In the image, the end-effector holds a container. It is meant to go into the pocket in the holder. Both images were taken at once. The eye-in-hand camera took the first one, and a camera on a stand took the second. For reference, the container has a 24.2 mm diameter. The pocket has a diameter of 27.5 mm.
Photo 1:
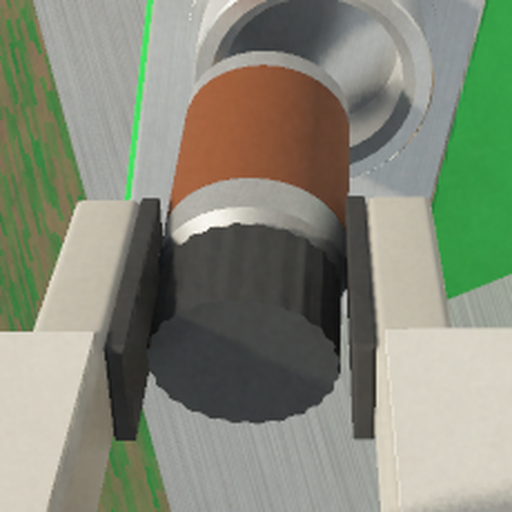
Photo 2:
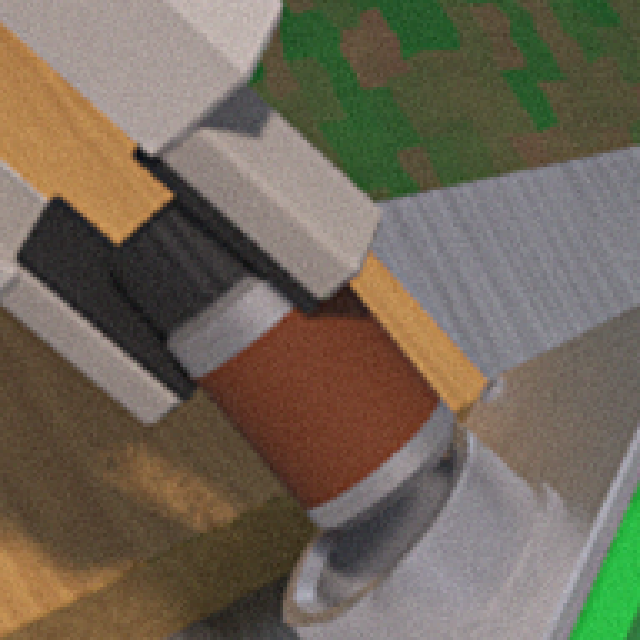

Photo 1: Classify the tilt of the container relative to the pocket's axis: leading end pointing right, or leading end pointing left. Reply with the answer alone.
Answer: right
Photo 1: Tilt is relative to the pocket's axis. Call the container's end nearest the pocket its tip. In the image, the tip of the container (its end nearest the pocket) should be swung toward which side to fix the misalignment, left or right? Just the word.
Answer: left
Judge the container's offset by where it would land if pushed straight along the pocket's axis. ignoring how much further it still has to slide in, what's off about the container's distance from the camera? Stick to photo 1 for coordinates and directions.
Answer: it's too far
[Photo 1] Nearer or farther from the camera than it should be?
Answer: farther
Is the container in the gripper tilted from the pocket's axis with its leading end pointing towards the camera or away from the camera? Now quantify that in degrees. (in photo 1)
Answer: 10° towards
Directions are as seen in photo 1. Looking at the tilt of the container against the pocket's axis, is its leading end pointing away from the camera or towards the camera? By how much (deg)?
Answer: 10° towards
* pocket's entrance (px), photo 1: (313, 84)
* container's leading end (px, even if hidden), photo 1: (269, 107)
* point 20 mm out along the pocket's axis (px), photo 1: (313, 154)
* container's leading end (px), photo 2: (394, 480)
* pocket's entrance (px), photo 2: (374, 524)
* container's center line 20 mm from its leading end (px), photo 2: (302, 368)
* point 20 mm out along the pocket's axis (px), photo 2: (270, 430)
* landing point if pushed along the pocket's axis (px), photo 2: (410, 495)
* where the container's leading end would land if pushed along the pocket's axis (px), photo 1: (270, 97)
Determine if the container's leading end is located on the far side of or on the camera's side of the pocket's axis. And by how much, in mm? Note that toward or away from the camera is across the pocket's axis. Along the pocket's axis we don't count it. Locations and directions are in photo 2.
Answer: 2.9 mm to the camera's side
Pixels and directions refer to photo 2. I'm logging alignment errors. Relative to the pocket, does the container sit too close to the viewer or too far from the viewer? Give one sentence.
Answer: It sits too close to the viewer.
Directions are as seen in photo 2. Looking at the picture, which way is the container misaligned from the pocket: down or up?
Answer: Up
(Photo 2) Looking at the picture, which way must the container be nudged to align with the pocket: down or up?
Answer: Down
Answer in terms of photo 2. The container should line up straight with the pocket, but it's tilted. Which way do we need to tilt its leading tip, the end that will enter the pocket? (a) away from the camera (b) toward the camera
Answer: a
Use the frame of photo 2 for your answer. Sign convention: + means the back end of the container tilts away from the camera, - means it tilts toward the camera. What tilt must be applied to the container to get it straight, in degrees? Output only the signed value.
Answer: -6
